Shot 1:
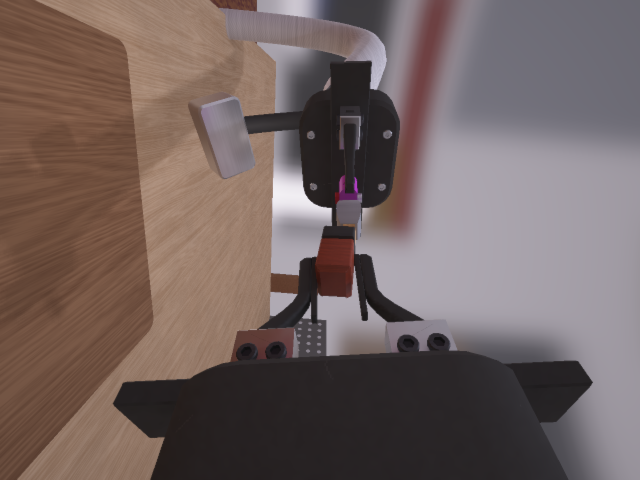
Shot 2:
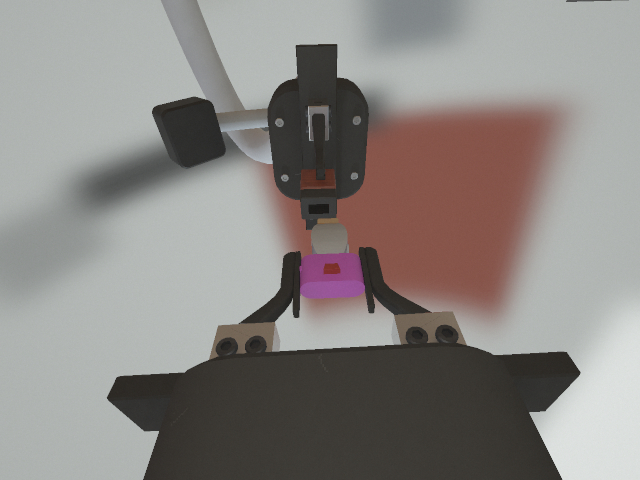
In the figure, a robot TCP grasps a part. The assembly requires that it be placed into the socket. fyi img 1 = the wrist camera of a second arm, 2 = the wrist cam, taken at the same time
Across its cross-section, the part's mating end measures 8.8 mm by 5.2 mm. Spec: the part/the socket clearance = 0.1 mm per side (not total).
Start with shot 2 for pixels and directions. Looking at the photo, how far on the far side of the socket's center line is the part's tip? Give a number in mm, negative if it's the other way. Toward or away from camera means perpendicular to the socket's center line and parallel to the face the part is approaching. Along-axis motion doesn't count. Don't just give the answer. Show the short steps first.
Shot 2: tip at [327, 222], socket at [318, 209]
Shot 1: tip at [349, 239], socket at [340, 241]
Let g be the gap along the axis, d the offset away from shot 2's camera, and s the offset to the right in shot 2
s ≈ 3.6 mm
In shot 2 it looks 6.0 mm out along the axis: 0.63 g + 0.77 d - 0.02 s = 6.0
In shot 1 it looks 3.7 mm across the axis (right is positive): 0.99 d + 0.13 s = 3.7
Solving: g = 5.6 mm, d = 3.3 mm
Answer: 3.3

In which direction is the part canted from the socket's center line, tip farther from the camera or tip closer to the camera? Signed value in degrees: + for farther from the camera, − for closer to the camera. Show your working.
If it were straight, the part would be seen about 42° from end-on
It's seen about 37° from end-on
Its rear end leans 42 - 37 = 5° closer to the camera, so its tip points farther from the camera
Answer: 5
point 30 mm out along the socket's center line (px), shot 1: [346, 201]
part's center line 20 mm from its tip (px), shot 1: [348, 213]
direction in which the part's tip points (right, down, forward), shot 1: [-0.06, 0.63, -0.77]
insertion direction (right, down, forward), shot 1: [-0.15, 0.63, -0.76]
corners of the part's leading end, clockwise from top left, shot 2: [318, 218], [336, 218], [336, 226], [319, 227]
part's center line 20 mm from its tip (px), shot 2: [330, 254]
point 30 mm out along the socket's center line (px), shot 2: [320, 260]
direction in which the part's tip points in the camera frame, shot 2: [-0.02, -0.64, 0.76]
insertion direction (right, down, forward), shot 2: [-0.02, -0.71, 0.71]
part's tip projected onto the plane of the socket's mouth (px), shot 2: [327, 214]
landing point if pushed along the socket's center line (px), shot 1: [348, 248]

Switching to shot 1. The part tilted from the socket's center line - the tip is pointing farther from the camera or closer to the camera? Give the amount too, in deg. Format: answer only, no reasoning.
1 degree closer
